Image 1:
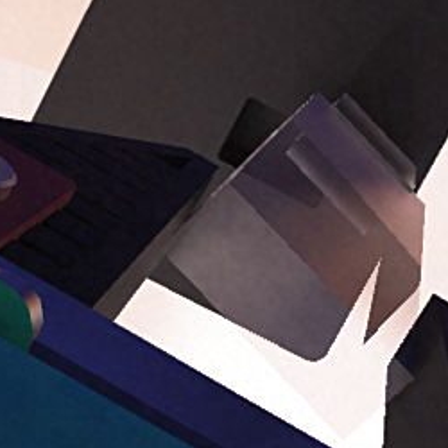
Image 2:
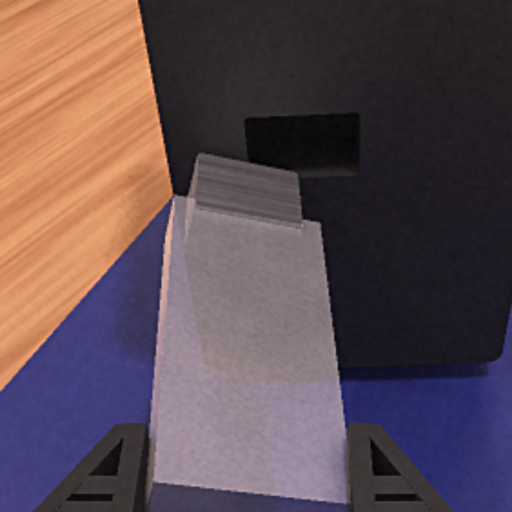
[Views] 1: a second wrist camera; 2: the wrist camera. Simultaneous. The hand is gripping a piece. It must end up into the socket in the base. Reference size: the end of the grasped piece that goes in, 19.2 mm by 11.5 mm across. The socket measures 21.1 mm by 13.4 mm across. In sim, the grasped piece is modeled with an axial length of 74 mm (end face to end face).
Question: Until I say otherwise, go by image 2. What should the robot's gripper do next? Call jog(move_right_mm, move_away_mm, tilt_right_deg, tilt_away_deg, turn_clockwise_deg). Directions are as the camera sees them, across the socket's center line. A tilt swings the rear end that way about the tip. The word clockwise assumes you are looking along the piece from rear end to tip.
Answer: jog(11.5, -8.7, -3, 0, -18)
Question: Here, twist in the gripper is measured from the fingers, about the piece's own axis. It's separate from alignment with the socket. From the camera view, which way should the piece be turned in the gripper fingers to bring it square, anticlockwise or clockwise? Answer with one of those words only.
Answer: anticlockwise
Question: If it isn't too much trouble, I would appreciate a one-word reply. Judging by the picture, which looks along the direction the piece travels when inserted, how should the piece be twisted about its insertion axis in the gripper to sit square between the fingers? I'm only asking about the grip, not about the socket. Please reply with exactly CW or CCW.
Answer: CCW
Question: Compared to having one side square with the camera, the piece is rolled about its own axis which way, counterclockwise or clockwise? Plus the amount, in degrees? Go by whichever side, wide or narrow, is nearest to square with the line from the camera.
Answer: 14° clockwise
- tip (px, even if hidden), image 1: x=359, y=149
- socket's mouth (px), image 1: x=282, y=153
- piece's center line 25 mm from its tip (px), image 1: x=343, y=184
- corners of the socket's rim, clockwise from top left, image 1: x=248, y=95, x=349, y=148, x=315, y=210, x=215, y=157
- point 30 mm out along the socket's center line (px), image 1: x=254, y=202
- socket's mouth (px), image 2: x=303, y=147
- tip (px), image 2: x=241, y=186
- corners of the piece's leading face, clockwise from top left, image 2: x=200, y=152, x=294, y=172, x=279, y=217, x=189, y=199
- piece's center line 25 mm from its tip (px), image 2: x=243, y=271
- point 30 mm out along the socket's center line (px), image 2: x=305, y=250
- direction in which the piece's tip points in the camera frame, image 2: [-0.05, -0.72, 0.70]
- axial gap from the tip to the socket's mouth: 0.7 mm
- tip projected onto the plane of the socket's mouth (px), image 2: x=241, y=184
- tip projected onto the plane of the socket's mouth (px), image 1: x=359, y=148
